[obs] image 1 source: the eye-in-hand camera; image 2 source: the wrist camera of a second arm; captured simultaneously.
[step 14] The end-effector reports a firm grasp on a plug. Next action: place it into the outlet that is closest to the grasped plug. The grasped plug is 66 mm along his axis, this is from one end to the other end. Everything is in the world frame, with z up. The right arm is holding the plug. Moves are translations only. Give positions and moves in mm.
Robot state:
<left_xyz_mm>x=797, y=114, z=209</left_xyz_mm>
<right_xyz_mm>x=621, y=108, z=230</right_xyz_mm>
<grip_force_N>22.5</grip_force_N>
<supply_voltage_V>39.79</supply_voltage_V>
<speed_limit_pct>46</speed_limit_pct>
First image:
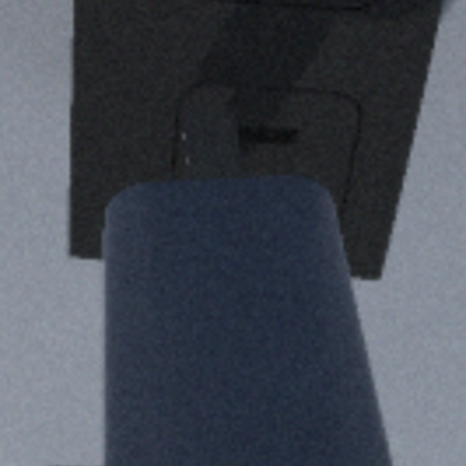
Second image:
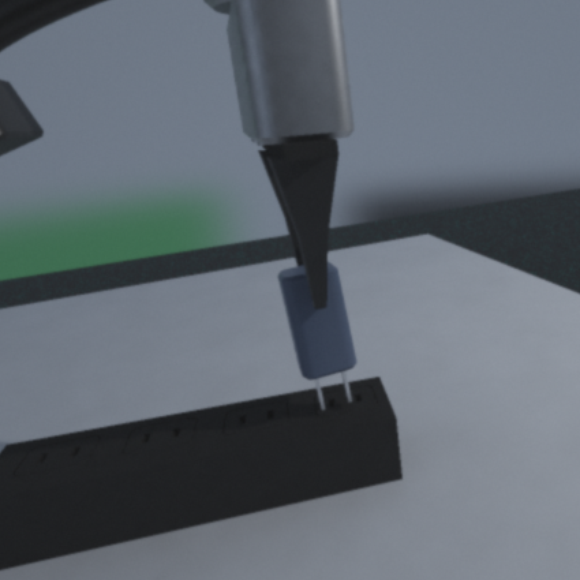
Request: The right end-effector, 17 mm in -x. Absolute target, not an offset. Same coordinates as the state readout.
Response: x=604, y=108, z=230
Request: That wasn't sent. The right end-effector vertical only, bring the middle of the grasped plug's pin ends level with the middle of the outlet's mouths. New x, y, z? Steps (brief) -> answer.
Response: Now at x=621, y=108, z=230
Move by x=0, y=0, z=-3
x: 621 + 0 = 621
y: 108 + 0 = 108
z: 230 - 3 = 227
Answer: x=621, y=108, z=227
